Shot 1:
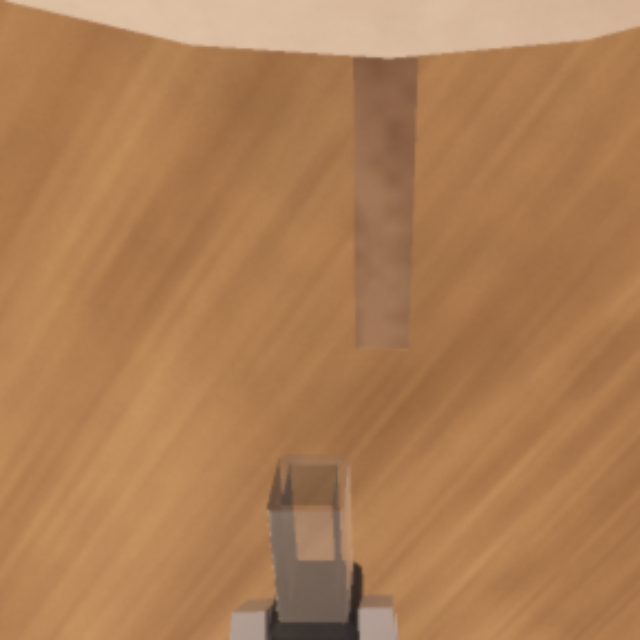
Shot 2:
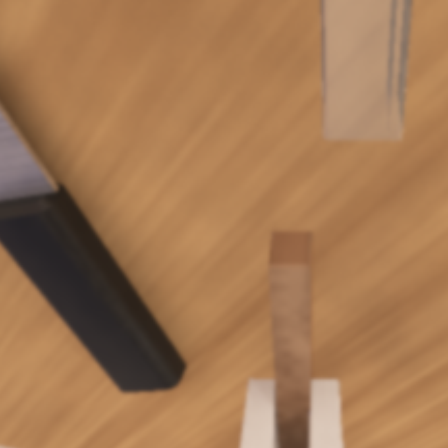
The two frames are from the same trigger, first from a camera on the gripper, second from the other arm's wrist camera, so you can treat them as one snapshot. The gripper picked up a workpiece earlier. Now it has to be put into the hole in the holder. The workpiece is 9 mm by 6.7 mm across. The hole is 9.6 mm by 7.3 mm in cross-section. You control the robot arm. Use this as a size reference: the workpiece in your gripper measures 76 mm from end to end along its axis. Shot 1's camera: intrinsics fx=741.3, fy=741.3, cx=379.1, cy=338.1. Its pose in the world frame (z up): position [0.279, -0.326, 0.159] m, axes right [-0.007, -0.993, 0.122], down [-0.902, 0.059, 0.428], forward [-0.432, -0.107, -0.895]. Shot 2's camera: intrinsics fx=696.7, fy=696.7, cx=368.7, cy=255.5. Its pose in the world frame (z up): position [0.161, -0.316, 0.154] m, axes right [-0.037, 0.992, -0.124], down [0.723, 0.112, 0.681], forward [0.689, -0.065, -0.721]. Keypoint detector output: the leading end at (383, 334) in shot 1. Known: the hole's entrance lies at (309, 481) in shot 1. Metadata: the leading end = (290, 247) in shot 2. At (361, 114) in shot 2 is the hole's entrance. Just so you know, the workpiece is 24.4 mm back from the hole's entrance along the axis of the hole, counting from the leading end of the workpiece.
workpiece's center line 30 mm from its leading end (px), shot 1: (386, 93)
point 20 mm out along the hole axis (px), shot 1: (301, 361)
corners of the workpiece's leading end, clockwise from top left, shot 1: (359, 318), (409, 320), (408, 351), (355, 350)
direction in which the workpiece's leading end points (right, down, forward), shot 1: [-0.01, 0.89, 0.45]
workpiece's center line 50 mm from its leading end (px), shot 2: (295, 424)
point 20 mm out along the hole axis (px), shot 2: (358, 223)
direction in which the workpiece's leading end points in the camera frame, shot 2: [0.06, -0.74, -0.67]
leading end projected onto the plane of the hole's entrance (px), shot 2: (283, 116)
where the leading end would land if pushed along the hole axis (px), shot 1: (384, 485)

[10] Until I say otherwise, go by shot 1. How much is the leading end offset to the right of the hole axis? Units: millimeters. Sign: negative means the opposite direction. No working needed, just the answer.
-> 10.9

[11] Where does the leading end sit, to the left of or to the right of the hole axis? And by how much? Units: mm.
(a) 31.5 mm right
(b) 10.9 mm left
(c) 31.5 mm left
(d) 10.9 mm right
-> d

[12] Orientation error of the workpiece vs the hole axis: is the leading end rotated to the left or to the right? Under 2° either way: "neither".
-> neither

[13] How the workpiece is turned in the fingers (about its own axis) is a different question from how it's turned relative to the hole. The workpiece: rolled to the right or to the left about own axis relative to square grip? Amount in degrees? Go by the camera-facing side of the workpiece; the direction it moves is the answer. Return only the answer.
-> left, 2°

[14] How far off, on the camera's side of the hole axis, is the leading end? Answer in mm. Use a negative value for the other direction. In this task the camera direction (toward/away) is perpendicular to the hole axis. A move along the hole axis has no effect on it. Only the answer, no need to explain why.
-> 1.8

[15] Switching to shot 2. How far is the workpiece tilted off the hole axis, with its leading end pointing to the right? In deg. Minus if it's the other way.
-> 1
